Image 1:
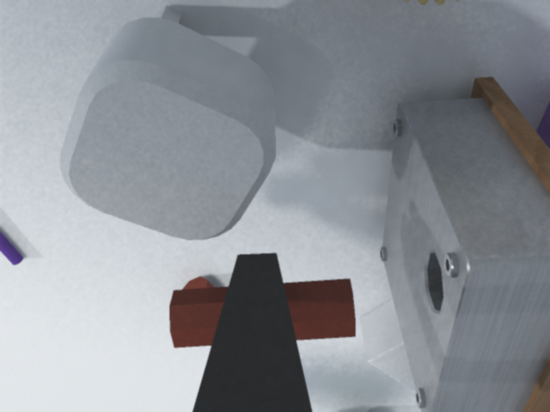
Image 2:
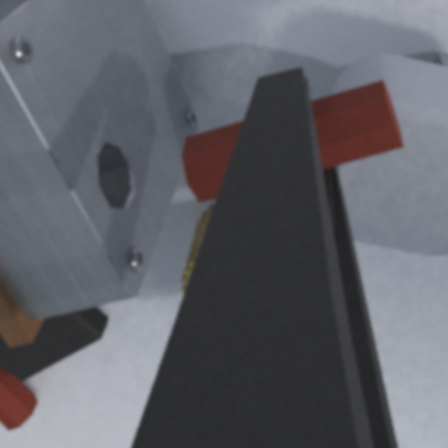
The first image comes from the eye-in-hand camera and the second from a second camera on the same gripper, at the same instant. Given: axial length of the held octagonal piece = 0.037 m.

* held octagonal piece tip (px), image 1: (351, 307)
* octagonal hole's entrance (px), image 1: (433, 281)
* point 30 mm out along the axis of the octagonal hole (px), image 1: (294, 288)
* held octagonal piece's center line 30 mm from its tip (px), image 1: (209, 316)
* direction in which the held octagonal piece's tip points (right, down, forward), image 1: [1.00, -0.07, -0.04]
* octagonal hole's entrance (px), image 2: (116, 174)
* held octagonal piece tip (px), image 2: (197, 169)
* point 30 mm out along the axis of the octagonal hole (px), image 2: (262, 138)
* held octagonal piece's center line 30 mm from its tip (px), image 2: (355, 124)
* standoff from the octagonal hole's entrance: 18.3 mm
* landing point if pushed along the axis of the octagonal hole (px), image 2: (106, 192)
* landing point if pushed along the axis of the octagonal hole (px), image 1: (439, 303)

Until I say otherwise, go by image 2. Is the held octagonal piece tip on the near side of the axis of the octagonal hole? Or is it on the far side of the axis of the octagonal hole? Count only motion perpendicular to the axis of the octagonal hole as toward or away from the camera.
near side

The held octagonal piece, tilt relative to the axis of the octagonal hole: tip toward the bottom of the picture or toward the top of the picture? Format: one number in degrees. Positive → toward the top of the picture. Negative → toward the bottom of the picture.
-2

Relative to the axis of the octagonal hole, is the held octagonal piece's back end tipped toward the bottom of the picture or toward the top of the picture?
up
